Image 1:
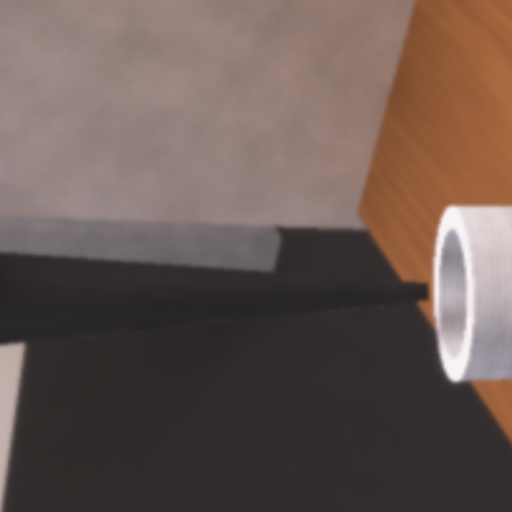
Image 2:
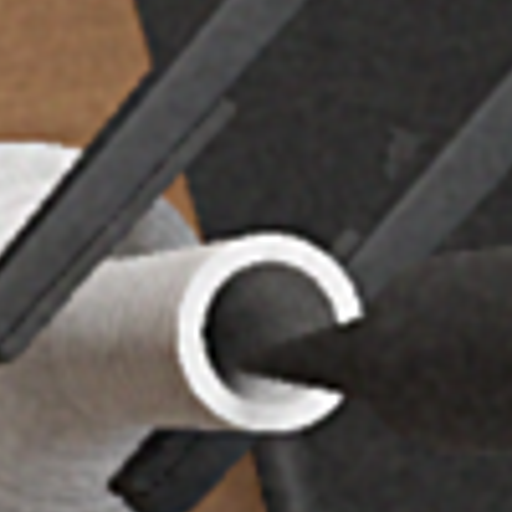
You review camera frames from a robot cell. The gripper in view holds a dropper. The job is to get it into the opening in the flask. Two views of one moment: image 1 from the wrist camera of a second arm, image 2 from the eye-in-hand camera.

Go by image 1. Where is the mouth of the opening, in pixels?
[452, 293]

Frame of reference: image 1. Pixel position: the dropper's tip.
[427, 291]

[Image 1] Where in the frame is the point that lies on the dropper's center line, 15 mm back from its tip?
[231, 294]

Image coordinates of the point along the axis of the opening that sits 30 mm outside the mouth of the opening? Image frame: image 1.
[36, 301]

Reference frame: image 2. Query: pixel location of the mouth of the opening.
[271, 333]

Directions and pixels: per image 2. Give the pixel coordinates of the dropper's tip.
[246, 363]

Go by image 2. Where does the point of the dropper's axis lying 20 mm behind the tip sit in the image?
[354, 358]

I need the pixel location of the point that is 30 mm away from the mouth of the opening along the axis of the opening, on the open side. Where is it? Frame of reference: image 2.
[446, 321]

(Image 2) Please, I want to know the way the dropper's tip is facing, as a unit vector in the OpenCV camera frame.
[-0.29, 0.02, 0.96]

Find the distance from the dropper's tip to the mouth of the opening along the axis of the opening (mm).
1

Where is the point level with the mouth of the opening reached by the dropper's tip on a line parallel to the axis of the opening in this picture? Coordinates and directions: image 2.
[239, 363]

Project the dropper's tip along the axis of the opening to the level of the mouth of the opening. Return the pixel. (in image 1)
[443, 291]

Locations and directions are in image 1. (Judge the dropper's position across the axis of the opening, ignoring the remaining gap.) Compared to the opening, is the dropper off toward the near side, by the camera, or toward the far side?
Toward the far side, 3 mm.

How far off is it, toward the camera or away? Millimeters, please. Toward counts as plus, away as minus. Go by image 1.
-3 mm

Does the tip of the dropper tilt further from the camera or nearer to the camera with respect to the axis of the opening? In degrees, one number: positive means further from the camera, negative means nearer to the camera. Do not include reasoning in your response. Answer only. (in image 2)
0.0

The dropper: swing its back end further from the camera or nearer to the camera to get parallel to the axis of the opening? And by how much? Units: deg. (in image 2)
0.0°
